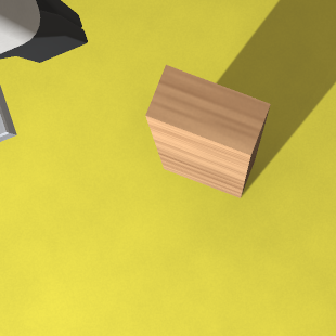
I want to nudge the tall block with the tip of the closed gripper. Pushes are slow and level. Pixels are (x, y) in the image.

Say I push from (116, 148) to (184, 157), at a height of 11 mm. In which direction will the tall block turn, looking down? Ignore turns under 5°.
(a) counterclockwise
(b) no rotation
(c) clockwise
b
